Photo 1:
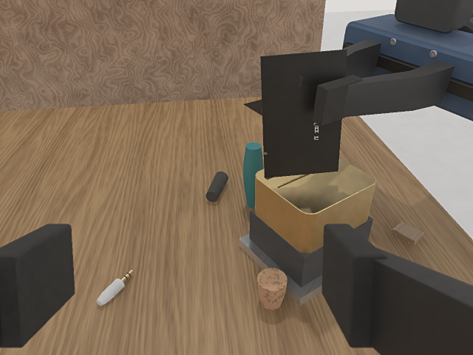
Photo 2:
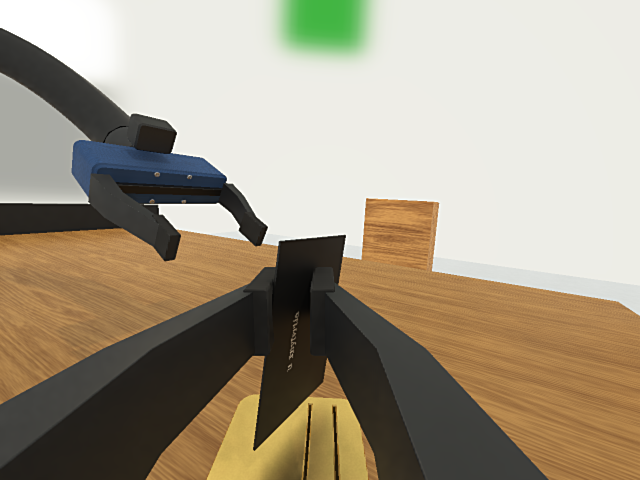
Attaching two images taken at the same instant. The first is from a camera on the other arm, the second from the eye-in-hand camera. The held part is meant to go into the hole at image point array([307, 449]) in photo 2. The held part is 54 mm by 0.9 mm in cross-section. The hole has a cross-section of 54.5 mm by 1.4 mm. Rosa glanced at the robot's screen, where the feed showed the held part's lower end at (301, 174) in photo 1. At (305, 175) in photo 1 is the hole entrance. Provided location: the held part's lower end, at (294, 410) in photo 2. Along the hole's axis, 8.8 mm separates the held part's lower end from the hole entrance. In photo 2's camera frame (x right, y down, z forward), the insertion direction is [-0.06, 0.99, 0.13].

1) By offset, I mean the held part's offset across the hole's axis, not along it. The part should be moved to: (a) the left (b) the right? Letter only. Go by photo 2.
b
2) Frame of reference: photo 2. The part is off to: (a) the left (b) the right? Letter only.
a
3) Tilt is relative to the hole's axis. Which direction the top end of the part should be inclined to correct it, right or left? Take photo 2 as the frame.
It should be inclined to the left.
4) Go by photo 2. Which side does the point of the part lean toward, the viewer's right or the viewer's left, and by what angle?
The viewer's left, 5°
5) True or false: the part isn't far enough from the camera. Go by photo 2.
False
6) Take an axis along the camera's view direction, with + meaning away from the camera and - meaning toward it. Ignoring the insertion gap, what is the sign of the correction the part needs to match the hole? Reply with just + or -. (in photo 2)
-
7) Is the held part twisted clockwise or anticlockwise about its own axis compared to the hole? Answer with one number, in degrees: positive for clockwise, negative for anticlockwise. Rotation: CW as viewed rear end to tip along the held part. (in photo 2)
+30
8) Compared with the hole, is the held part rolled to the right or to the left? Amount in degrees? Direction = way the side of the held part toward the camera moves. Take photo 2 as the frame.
30 deg left
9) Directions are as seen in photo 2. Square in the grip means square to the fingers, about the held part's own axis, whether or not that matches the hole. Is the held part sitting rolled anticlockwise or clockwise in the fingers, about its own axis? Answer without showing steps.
Clockwise
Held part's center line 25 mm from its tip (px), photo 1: (301, 143)
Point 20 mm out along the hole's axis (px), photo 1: (307, 152)
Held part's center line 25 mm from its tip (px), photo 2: (300, 363)
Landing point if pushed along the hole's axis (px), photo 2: (293, 426)
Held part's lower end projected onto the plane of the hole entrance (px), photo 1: (300, 184)
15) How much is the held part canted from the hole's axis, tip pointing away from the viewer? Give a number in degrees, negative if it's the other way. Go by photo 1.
-4
